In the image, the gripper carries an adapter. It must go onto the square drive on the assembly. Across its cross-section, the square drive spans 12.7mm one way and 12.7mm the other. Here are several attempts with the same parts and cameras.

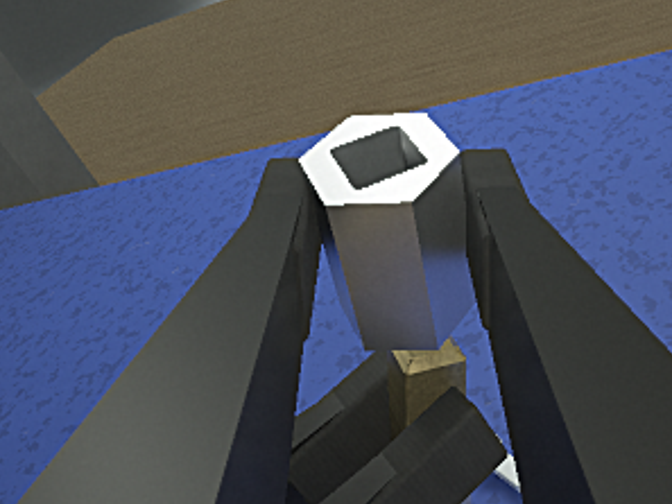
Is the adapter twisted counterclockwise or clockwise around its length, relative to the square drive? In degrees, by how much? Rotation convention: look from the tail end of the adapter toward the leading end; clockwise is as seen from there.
Counterclockwise, 4°
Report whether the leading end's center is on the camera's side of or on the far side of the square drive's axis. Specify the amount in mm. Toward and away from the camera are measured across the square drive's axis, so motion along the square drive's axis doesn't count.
0 mm
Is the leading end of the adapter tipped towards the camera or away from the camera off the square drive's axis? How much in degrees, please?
Away, 15°
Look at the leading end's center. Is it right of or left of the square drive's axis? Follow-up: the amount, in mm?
Left, 3 mm

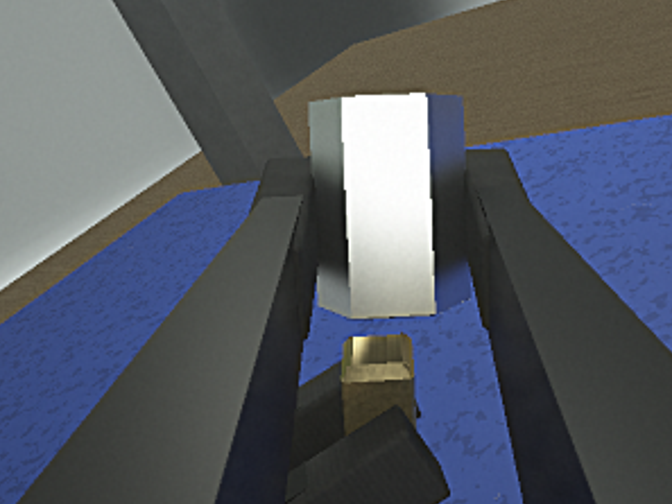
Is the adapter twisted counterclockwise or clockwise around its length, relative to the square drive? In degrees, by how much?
Counterclockwise, 28°
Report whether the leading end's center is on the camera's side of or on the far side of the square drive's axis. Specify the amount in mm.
0 mm
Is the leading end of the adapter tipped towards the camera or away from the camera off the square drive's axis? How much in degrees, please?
Towards, 19°
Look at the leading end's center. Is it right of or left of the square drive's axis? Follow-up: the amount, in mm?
Right, 4 mm

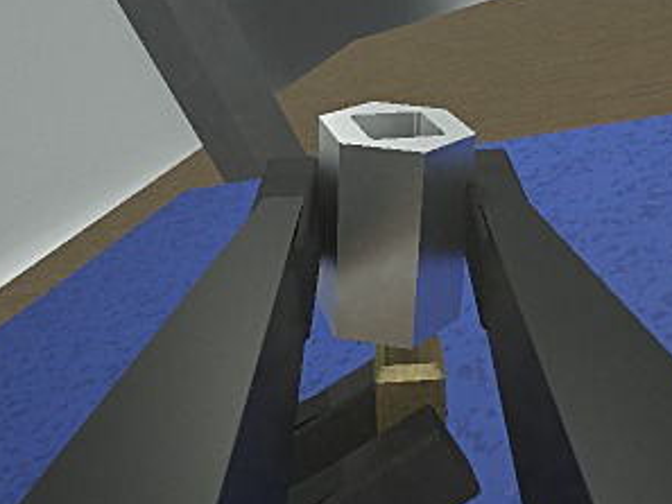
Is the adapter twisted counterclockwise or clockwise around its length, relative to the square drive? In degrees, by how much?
Counterclockwise, 17°
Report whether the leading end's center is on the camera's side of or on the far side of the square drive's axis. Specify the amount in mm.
Far side, 4 mm
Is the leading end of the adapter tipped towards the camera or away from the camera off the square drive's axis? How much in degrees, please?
0°
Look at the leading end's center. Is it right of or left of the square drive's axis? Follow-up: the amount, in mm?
Left, 4 mm

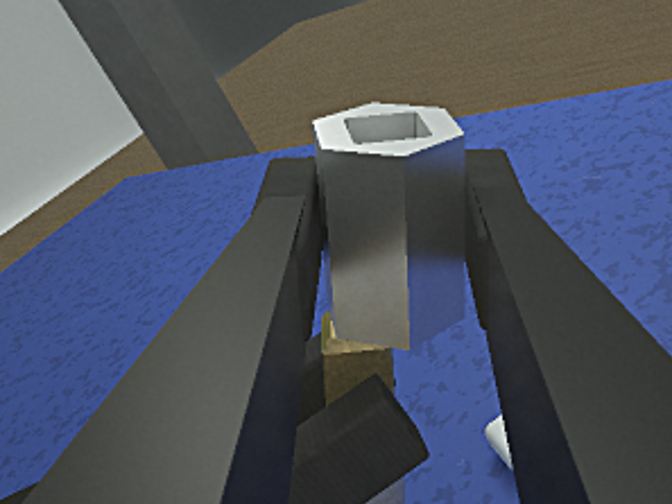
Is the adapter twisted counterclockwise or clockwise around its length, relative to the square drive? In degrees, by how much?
Counterclockwise, 6°
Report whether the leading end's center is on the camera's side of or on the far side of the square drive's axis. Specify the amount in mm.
0 mm
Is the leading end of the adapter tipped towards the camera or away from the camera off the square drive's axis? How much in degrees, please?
0°
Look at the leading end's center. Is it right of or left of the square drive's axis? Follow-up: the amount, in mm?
Right, 7 mm

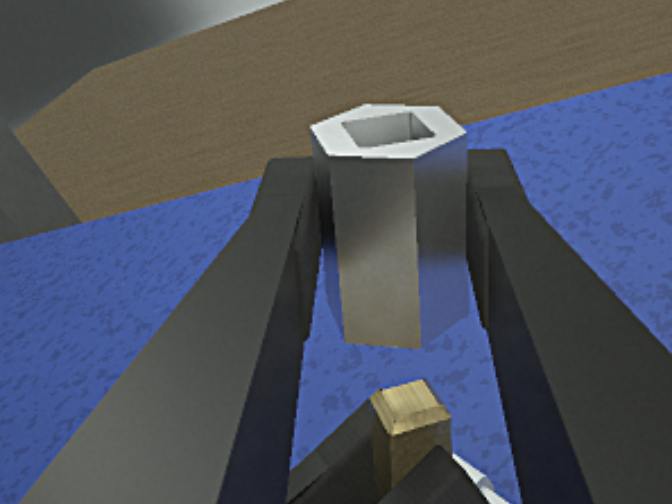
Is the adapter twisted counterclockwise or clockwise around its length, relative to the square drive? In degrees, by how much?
Clockwise, 2°
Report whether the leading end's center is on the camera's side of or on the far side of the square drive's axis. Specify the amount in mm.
Far side, 1 mm
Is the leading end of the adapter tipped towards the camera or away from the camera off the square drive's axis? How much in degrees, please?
Away, 3°
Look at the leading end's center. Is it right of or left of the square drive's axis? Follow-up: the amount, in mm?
Left, 2 mm

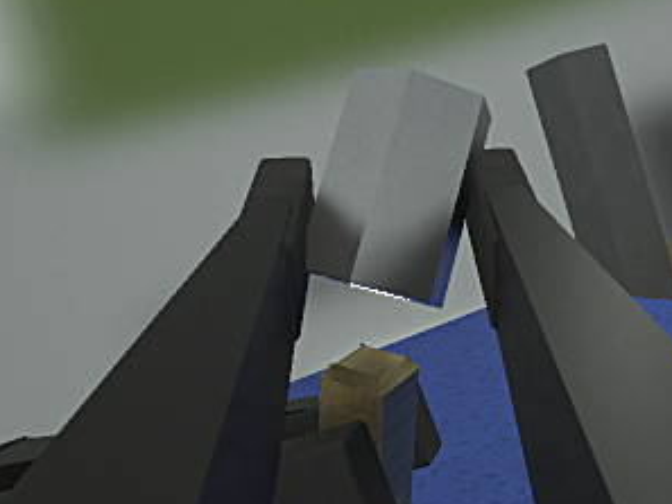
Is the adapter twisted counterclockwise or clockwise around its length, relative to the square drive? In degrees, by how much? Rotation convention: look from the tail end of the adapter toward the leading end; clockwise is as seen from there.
Counterclockwise, 14°
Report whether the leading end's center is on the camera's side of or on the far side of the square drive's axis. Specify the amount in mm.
Far side, 2 mm
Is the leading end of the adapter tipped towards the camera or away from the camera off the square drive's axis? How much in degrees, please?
Towards, 22°
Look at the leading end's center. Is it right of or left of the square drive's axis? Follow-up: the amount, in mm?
Left, 1 mm

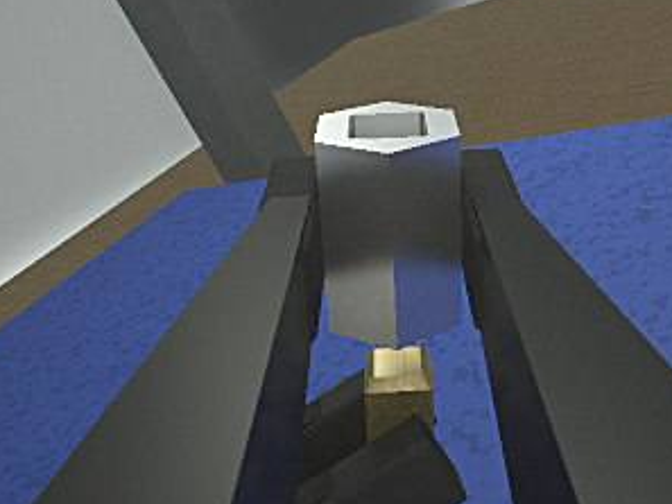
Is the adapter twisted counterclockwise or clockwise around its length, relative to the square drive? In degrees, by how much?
0°
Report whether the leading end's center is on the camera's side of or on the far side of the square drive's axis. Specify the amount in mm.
0 mm
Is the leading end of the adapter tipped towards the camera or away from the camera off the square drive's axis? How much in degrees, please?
0°
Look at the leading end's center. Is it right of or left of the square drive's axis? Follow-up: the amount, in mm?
0 mm

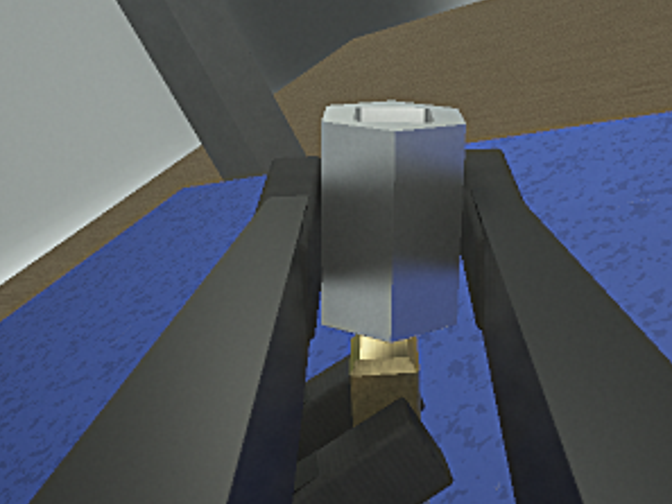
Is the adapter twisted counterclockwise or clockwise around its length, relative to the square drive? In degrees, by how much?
0°
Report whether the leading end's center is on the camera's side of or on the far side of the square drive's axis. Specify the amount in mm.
Camera's side, 2 mm
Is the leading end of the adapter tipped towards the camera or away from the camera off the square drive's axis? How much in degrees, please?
Towards, 7°
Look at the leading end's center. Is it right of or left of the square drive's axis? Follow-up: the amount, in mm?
Right, 1 mm
